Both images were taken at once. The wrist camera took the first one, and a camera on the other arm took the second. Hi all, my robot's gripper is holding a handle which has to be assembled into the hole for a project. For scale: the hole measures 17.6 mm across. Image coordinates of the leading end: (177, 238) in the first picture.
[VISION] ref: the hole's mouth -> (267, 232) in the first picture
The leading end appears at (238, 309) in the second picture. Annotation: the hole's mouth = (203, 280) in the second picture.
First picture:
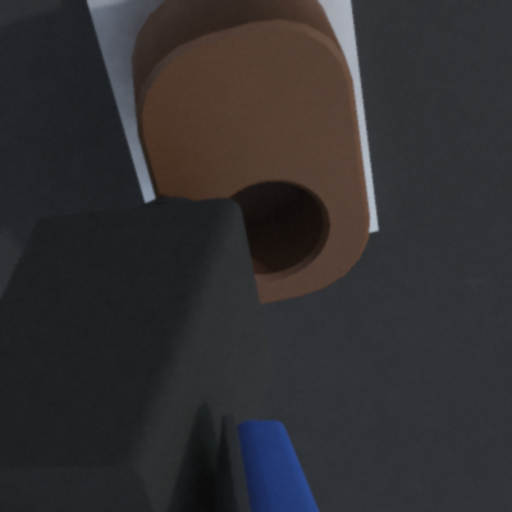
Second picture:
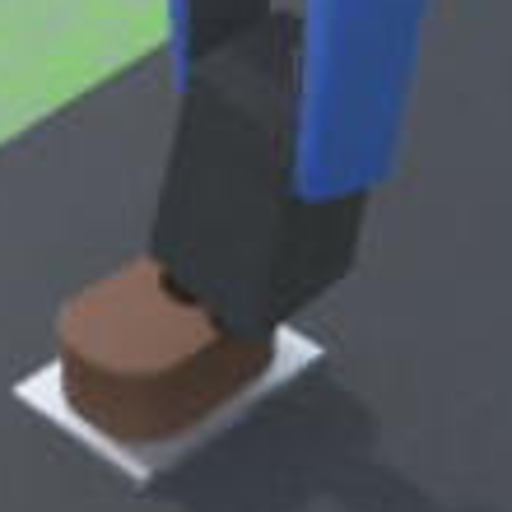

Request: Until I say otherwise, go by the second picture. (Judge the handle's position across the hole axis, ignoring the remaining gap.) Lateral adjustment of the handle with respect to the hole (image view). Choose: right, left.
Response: Left
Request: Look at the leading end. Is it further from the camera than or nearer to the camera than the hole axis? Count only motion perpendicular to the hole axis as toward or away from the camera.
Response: Nearer
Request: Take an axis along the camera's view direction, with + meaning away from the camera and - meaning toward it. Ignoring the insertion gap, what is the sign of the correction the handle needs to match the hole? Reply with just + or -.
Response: +
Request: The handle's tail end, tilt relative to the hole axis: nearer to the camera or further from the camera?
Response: Nearer
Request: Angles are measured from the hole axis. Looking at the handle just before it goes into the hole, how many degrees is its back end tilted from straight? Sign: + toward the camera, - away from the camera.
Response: +14°
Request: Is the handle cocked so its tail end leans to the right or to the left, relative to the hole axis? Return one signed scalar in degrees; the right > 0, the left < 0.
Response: 6
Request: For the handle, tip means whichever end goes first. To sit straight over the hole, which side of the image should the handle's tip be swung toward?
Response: Right
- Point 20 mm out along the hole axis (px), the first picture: (287, 311)
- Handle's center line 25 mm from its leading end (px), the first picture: (141, 331)
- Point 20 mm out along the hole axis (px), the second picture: (204, 201)
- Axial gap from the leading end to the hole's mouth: 2.1 mm
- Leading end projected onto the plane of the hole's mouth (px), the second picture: (238, 318)
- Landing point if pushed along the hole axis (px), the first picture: (176, 231)
